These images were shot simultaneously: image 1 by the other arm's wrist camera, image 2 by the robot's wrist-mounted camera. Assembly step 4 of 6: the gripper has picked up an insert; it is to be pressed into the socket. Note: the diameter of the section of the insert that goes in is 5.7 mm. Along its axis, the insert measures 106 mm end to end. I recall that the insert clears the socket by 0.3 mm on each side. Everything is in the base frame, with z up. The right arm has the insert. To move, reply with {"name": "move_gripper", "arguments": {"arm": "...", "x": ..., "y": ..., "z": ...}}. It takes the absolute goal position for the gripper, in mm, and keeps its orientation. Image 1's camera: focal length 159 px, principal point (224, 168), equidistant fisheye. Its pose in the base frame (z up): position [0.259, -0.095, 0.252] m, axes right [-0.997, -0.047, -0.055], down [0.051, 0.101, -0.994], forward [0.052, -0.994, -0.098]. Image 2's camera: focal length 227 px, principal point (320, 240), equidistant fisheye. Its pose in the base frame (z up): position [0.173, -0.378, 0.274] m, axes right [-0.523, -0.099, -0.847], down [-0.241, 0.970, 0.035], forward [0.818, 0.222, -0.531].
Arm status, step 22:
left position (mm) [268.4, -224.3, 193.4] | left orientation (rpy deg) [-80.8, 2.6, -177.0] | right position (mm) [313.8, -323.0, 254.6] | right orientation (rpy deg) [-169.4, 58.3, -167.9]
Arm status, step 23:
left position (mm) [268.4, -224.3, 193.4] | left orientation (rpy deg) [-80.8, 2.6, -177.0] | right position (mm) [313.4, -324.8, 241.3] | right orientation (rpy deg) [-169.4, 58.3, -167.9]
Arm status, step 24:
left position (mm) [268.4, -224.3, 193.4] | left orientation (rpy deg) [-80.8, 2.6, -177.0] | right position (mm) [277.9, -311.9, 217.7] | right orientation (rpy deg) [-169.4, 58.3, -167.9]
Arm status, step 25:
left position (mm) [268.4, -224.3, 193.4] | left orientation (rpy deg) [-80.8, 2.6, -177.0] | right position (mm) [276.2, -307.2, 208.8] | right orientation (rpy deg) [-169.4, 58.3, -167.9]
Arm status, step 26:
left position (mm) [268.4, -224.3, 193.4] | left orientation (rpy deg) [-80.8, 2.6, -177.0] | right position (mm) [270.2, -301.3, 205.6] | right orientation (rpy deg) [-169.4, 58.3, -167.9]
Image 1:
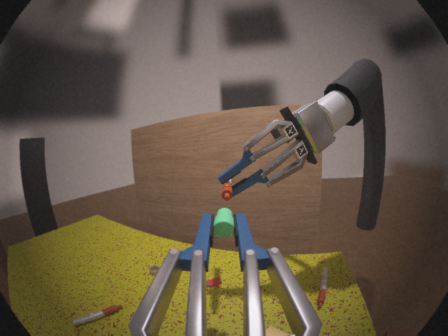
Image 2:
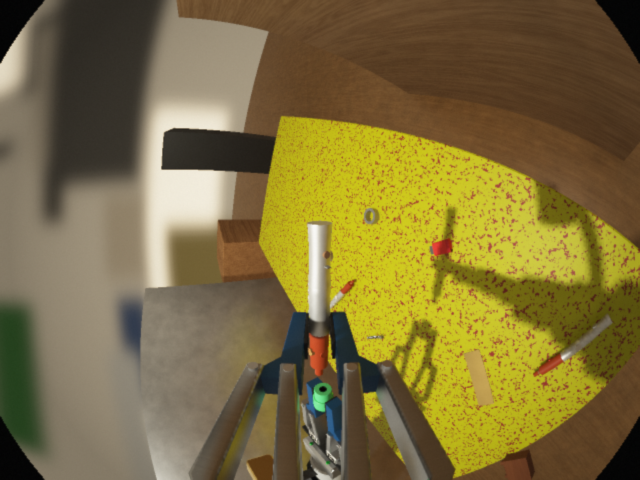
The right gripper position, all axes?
[270.2, -301.3, 205.6]
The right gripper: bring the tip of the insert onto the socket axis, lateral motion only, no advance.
{"name": "move_gripper", "arguments": {"arm": "right", "x": 272.0, "y": -301.8, "z": 202.2}}
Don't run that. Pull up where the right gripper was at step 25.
[276.2, -307.2, 208.8]
